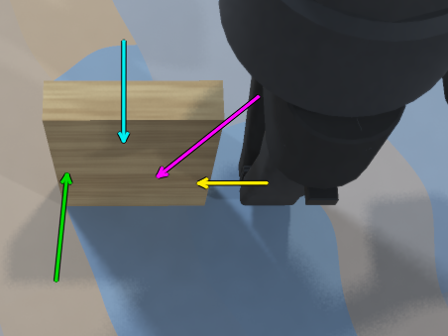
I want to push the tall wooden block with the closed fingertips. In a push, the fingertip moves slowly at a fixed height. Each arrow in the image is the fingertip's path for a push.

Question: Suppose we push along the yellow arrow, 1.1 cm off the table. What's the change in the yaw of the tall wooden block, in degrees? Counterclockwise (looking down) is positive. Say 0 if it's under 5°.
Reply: 0
